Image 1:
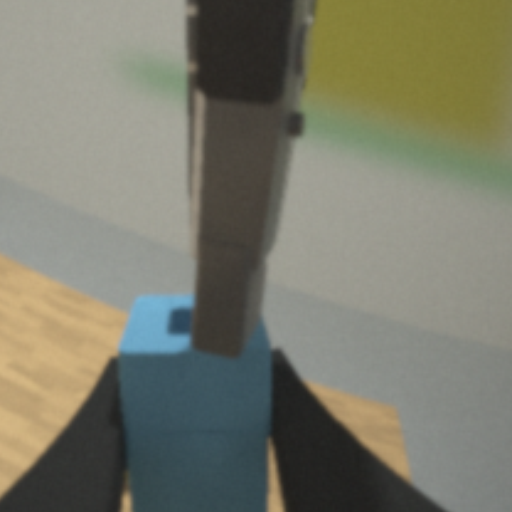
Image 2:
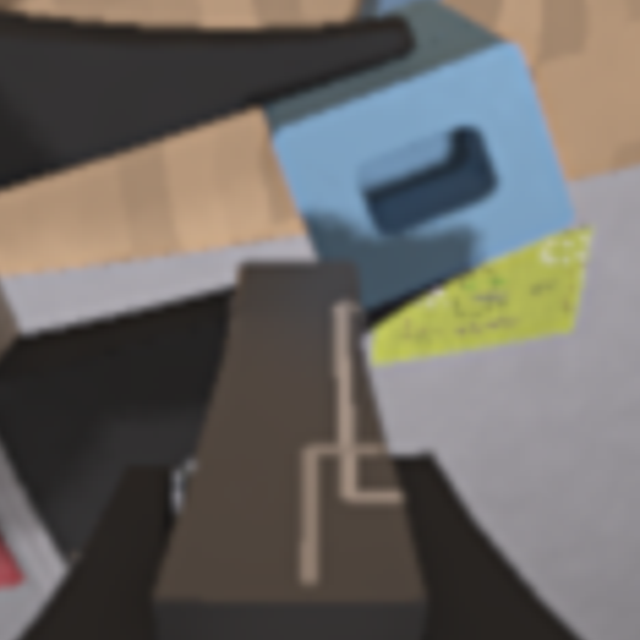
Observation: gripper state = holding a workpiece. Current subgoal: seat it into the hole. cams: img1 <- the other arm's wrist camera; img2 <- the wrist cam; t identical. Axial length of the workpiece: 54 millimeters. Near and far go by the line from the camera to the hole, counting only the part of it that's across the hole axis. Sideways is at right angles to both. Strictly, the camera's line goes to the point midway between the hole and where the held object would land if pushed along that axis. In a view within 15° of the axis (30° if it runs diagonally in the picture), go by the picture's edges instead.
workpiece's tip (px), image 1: (226, 334)
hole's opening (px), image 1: (194, 319)
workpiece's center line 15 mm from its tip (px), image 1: (237, 232)
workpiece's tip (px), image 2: (297, 286)
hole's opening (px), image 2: (428, 181)
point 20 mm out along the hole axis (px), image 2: (473, 239)
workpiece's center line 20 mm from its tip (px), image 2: (295, 395)
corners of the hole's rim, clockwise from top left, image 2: (351, 168), (477, 120), (502, 193), (378, 242)
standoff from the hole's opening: 3.5 mm
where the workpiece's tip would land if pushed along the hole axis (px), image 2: (294, 275)
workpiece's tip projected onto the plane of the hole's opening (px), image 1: (226, 357)
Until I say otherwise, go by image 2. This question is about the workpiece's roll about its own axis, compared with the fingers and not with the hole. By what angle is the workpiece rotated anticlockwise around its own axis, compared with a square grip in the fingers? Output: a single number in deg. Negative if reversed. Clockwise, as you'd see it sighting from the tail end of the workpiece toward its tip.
-2
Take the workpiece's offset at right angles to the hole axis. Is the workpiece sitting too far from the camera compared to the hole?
Yes
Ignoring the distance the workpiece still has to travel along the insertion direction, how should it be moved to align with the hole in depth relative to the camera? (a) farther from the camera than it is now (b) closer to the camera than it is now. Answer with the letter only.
b
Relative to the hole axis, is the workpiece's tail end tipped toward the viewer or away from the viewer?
away
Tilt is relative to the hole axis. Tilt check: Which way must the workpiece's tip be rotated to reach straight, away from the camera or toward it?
The tip must be rotated 6° away from the camera.
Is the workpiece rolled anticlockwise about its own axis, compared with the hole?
no
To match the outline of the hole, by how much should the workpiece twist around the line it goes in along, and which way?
Anticlockwise, 19°.
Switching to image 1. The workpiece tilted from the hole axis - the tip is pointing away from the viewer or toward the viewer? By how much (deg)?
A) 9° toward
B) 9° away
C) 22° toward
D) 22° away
B
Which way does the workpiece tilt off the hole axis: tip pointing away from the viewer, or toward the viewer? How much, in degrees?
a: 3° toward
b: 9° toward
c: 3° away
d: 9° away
d
